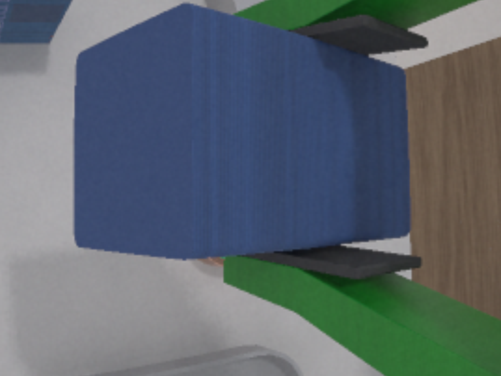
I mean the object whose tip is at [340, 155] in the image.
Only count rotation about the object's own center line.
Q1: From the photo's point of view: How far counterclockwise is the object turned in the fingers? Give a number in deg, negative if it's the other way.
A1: 4
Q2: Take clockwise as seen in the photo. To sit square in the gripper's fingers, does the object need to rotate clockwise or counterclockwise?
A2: Clockwise
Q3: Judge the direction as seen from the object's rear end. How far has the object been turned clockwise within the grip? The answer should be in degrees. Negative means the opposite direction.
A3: -4
